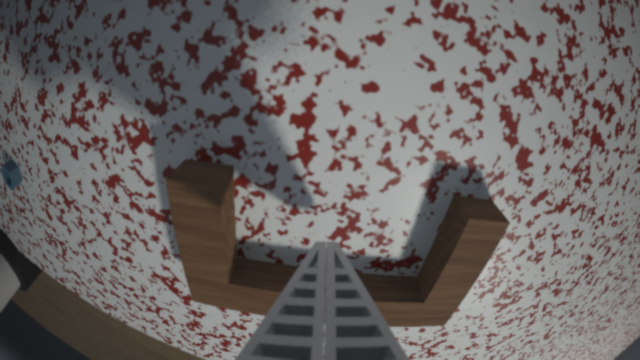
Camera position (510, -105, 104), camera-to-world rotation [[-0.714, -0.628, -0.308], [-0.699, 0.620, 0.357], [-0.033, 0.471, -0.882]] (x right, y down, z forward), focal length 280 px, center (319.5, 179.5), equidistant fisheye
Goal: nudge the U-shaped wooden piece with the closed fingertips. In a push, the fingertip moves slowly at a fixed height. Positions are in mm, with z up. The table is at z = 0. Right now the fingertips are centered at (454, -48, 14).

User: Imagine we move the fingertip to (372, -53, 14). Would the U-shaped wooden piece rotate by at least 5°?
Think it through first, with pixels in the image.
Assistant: The push goes from (326, 246) to (433, 312).
In the image, it goes mostly right.
The center of mass is at (331, 277). Projected to the push's height, it's at (331, 284).
The push's line passes above the center of mass.
Pushing right, above the center of mass, turns it clockwise.
Answer: Yes

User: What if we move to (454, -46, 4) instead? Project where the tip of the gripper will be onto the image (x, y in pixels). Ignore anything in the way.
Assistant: (324, 233)
